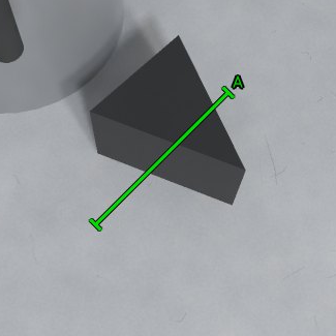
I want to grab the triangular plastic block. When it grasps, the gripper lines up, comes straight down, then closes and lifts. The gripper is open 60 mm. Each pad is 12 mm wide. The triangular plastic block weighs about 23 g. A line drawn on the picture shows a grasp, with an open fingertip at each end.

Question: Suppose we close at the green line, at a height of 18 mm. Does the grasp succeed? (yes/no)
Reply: yes
